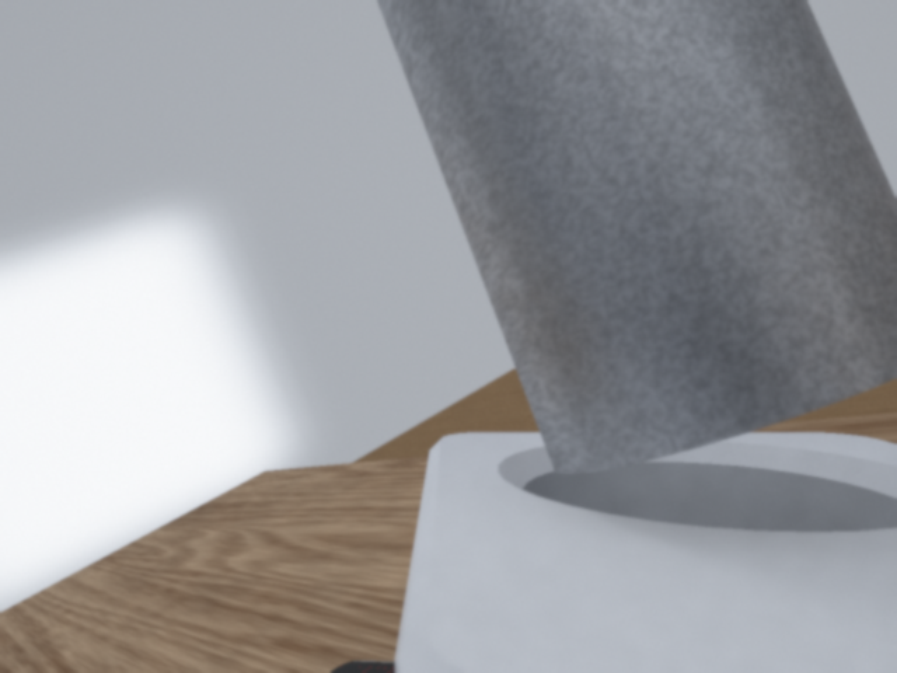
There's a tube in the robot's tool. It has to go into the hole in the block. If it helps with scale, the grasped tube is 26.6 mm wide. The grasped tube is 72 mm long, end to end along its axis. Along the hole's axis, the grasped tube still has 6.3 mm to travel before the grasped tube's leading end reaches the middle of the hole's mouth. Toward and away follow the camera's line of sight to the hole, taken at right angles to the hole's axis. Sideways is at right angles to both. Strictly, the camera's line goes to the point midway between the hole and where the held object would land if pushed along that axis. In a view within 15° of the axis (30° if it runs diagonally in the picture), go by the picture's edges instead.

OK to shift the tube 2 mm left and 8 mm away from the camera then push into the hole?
Not yet. Swing the tube's tail end 21.3° right, pivoting on its leading end. Then make that move, and slide it straight in.
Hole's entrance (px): (707, 471)
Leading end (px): (736, 404)
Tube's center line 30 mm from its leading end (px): (577, 17)
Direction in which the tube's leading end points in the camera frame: [0.34, 0.93, -0.10]
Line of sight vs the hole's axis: 79.2°
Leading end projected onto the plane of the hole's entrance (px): (735, 496)
